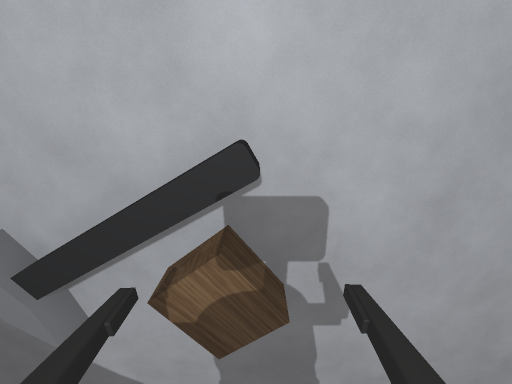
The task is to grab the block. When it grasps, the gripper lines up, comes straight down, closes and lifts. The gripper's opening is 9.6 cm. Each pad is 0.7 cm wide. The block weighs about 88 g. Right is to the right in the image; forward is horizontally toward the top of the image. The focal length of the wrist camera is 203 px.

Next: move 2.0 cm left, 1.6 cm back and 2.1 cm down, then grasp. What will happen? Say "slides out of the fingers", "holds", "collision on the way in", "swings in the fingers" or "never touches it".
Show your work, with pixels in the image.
Open fingertips: (129, 284) and (290, 281)
Their height above the table: 3.6 cm
Way in: clear.
Between the pads: nothing. They close 0.3 cm short of it.
Answer: never touches it

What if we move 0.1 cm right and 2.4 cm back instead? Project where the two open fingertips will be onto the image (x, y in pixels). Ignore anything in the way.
(147, 329) and (337, 326)

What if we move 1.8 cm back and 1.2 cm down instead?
(156, 300) and (329, 298)

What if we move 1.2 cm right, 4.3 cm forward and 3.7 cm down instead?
(179, 181) and (350, 177)

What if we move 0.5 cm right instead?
(147, 292) and (353, 289)

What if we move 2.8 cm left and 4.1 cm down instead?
(129, 241) and (275, 239)

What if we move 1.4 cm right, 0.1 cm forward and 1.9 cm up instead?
(146, 330) and (401, 327)
